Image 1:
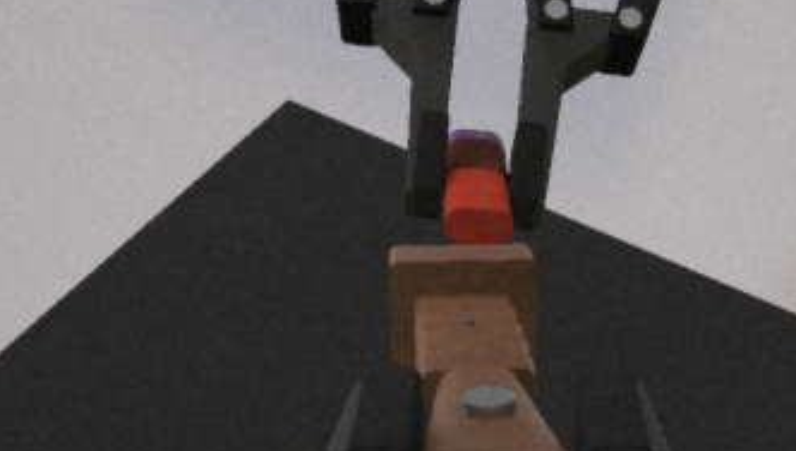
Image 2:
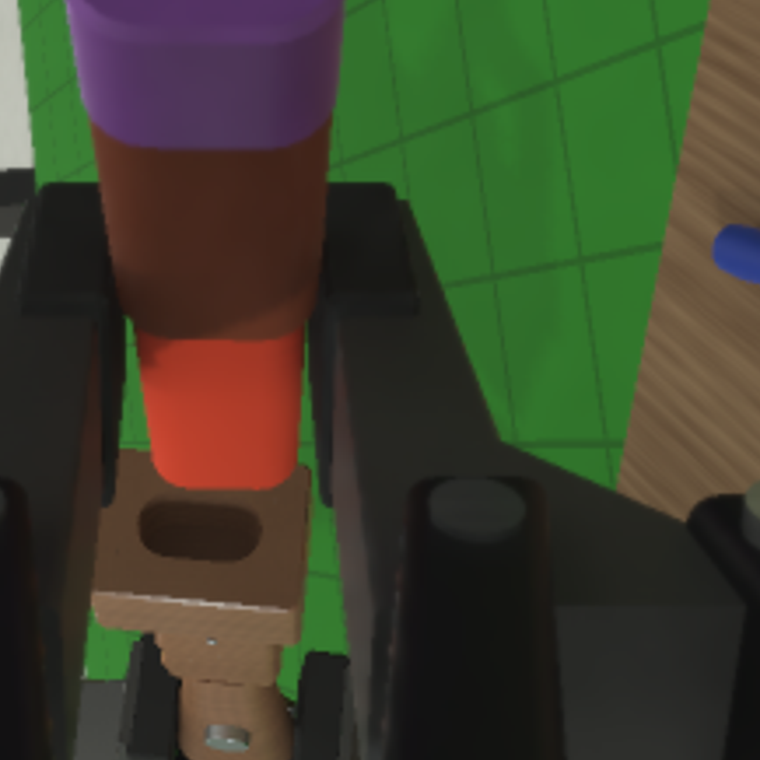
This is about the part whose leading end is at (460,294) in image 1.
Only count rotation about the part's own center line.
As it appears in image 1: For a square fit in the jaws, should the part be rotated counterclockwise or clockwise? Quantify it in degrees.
0°
